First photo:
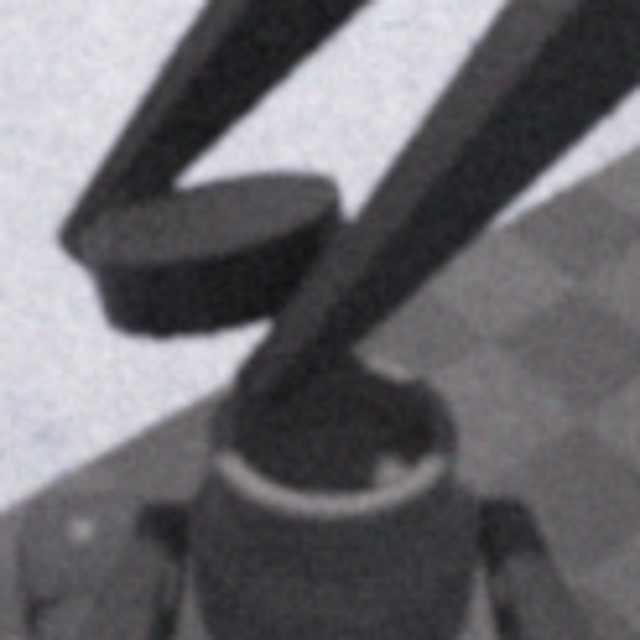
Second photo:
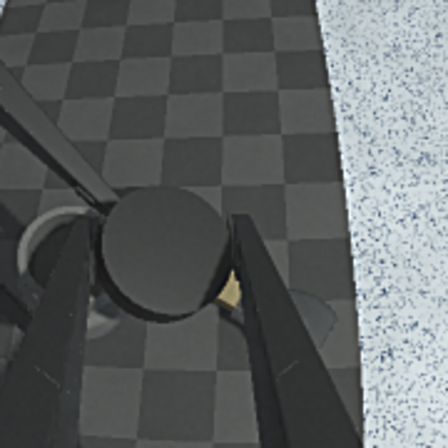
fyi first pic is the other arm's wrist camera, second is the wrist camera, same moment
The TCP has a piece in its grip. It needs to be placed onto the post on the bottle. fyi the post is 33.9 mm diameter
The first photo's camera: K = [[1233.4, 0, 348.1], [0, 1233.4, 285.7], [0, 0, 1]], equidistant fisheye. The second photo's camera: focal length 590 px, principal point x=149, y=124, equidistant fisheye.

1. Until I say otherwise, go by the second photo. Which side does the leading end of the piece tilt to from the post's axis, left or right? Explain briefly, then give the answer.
Leading end at x=158, y=260
10 mm back along its center line: x=168, y=249
If it were straight, that would be at x=157, y=248
The difference has a component of 10.0 px right
At about 3.56 px/mm, that's 10.0 / 3.56 = 2.8 mm
Its rear end leans asin(2.8 / 10) = 16° that way, so its leading end points left
Final answer: left

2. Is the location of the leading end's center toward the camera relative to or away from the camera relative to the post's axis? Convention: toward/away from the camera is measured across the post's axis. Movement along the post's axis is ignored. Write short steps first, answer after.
The second photo: leading end at x=158, y=260, post at x=69, y=253
The first photo: leading end at x=228, y=285, post at x=332, y=426
Let g be the gap along the axis, d the offset away from the second photo's camera, and s the offset to the right in the second photo
s ≈ 25.7 mm
In the second photo it looks -12.9 mm out along the axis: 0.37 g + 0.91 d - 0.18 s = -12.9
In the first photo it looks 20.7 mm out along the axis: 0.76 g - 0.55 d + 0.35 s = 20.7
Solving: g = 6.8 mm, d = -11.9 mm
Final answer: toward

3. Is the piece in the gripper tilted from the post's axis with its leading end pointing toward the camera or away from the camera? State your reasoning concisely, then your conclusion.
Leading end at x=158, y=260
10 mm back along its center line: x=168, y=249
If it were straight, that would be at x=157, y=248
The difference has a component of 2.8 px toward the camera
At about 3.35 px/mm, that's 2.8 / 3.35 = 0.8 mm
Its rear end leans asin(0.8 / 10) = 5° that way, so its leading end points away from the camera
Final answer: away

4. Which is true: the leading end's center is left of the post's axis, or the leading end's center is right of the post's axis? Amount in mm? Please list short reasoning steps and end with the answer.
Leading end at x=158, y=260, post at x=69, y=253
Gap along the axis ≈ 6.8 mm
Pushed straight on, it lands at x=158, y=267
Its miss has a component of 83.2 px right
Scale that way ≈ 3.24 px/mm
Offset = 83.2 / 3.24 = 25.7 mm
Final answer: right, 25.7 mm
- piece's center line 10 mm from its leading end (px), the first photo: x=212, y=222
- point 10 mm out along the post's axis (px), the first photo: x=331, y=367
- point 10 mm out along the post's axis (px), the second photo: x=63, y=242
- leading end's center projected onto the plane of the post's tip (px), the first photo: x=230, y=323
